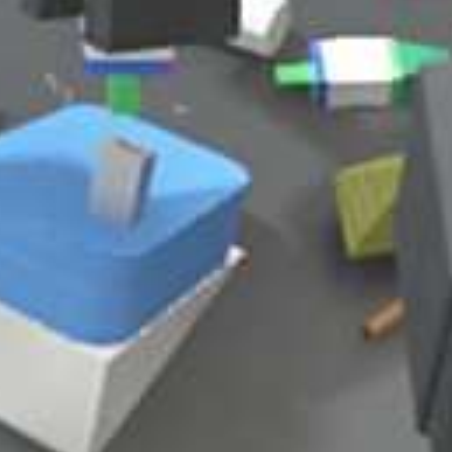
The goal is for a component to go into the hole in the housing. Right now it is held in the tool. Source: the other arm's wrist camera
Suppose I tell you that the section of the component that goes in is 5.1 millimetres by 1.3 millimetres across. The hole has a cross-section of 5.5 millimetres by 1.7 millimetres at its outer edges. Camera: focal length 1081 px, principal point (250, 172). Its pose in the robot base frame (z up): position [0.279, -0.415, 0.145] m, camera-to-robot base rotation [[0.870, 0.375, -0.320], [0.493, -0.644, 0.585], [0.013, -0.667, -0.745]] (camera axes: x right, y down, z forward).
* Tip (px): (124, 114)
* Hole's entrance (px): (128, 146)
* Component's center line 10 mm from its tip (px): (127, 55)
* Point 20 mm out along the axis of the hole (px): (151, 32)
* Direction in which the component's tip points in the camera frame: [-0.10, 0.90, 0.42]
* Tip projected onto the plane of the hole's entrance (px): (116, 152)
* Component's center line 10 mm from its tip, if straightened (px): (135, 56)

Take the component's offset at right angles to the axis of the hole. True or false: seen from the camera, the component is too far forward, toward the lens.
True

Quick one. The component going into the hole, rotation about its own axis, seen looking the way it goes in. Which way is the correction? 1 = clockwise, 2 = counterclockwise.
1

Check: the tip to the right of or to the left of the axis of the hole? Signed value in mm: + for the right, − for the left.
-1.7

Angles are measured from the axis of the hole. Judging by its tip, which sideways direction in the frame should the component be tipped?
Left

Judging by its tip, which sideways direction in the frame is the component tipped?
Right

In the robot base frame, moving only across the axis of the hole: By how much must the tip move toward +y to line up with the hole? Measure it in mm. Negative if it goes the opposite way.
3.4

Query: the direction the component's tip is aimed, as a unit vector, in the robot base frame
[0.12, -0.39, -0.91]

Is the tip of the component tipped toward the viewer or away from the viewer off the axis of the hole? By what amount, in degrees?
Hard to tell from this view: probably between 17° toward and 13° away. A closer look or another angle would help.

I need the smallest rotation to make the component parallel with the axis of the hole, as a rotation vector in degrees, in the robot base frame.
[-3, 6, -3]
